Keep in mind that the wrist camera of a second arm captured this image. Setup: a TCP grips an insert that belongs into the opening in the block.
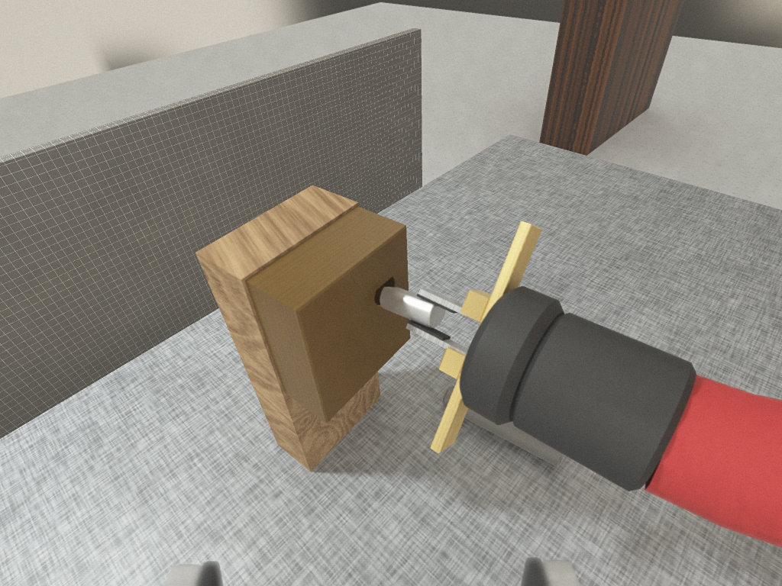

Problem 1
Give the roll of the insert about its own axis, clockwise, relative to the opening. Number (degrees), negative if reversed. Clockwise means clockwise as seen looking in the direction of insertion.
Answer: +37

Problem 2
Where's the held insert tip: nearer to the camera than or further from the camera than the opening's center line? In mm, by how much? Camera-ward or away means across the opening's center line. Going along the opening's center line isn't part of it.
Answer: 1.5 mm nearer

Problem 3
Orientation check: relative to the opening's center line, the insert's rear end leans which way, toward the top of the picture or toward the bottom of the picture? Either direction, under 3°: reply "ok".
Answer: Up

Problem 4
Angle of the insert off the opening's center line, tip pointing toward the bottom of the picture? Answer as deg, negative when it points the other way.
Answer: +4

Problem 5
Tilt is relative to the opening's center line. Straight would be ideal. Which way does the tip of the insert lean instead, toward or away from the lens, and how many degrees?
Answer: Away from the lens, 5°

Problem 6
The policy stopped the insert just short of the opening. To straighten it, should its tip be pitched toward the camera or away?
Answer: Its tip should be pitched toward the camera.

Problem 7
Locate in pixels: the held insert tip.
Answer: [388, 294]

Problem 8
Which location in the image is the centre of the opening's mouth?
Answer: [385, 290]

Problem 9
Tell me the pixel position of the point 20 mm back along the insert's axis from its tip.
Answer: [415, 304]

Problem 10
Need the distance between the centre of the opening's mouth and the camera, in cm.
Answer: 27.7 cm

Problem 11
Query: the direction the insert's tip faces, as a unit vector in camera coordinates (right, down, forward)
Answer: [-0.77, -0.30, 0.56]

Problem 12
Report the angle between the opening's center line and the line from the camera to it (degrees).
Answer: 60

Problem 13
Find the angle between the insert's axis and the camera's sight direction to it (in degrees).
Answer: 56

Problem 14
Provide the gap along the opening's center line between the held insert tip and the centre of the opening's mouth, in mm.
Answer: 4.2

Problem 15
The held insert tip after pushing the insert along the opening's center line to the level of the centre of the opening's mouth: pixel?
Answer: [383, 292]

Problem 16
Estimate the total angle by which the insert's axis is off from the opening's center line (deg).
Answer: 7
